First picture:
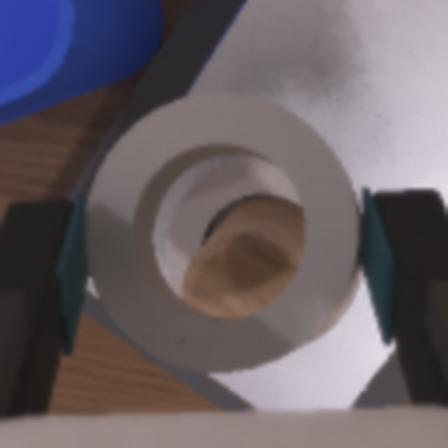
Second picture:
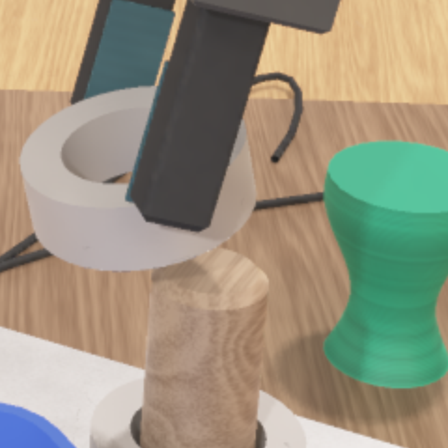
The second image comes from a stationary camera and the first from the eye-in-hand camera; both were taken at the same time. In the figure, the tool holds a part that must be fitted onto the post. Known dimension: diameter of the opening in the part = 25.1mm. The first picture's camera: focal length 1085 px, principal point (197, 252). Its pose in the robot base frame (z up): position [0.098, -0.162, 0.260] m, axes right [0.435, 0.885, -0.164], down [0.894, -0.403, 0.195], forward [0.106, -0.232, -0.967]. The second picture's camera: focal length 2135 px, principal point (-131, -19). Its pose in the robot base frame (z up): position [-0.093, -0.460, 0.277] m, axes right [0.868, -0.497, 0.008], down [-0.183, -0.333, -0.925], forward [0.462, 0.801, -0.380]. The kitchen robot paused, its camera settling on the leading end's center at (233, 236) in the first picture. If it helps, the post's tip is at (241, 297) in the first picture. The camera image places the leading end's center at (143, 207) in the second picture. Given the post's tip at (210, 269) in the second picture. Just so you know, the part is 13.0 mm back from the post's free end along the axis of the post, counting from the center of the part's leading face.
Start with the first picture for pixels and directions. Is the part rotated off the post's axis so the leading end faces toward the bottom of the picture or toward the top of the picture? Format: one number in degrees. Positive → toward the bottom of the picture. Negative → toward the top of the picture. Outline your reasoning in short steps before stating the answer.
Leading end at (233, 236)
10 mm back along its center line: (221, 233)
If it were straight, that would be at (223, 249)
The difference has a component of 15.3 px toward the top of the picture
At about 6.83 px/mm, that's 15.3 / 6.83 = 2.2 mm
Its tail end leans asin(2.2 / 10) = 13° that way, so its leading end points toward the bottom of the picture
So: 13

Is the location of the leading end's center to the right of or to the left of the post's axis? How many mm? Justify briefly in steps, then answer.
Leading end at (233, 236), post at (241, 297)
Gap along the axis ≈ 13.0 mm
Pushed straight on, it lands at (243, 222)
Its miss has a component of 1.6 px to the right
Scale that way ≈ 5.96 px/mm
Offset = 1.6 / 5.96 = 0.3 mm
So: 0.3 mm right

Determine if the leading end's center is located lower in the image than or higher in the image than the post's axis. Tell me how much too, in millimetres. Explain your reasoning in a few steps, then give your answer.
Leading end at (233, 236), post at (241, 297)
Gap along the axis ≈ 13.0 mm
Pushed straight on, it lands at (243, 222)
Its miss has a component of 75.7 px toward the top of the picture
Scale that way ≈ 5.92 px/mm
Offset = 75.7 / 5.92 = 12.8 mm
So: 12.8 mm higher

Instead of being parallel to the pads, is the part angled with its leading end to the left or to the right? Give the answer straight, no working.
Right

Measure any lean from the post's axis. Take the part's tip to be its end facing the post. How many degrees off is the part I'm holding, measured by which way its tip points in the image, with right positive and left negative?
2°

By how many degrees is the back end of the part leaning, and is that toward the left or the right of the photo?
2°, toward the left.
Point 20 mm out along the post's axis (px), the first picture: (224, 329)
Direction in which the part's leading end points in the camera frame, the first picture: [0.20, 0.03, 0.98]
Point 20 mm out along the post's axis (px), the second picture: (218, 170)
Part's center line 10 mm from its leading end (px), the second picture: (134, 159)
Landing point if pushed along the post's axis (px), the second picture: (139, 271)
